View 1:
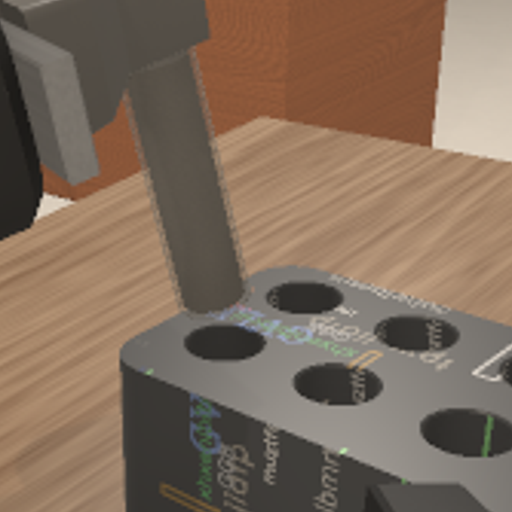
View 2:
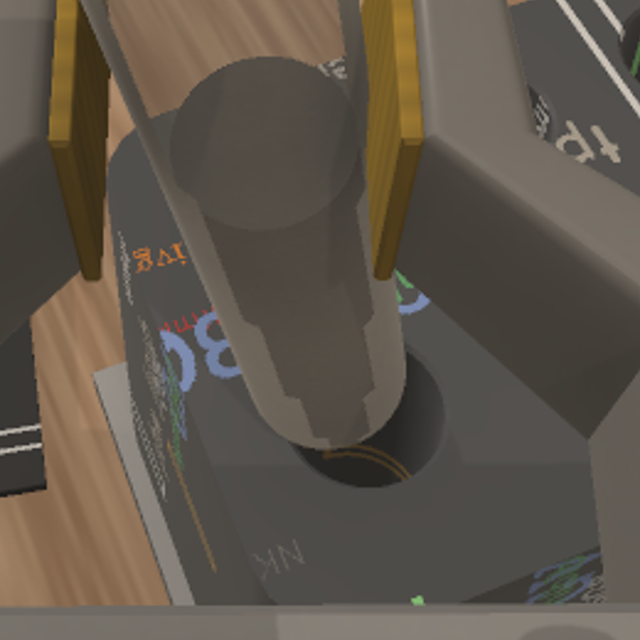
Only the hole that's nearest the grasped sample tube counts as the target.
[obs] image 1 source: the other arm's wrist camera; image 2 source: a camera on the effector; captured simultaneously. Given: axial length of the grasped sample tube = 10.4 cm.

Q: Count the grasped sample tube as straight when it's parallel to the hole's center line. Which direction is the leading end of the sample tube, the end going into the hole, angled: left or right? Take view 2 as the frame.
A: right

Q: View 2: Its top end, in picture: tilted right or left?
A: left

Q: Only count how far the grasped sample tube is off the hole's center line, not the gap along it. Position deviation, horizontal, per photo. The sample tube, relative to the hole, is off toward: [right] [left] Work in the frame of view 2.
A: Left

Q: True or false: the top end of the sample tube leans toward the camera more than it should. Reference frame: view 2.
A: True

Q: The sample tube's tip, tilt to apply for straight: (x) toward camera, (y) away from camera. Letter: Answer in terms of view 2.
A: x
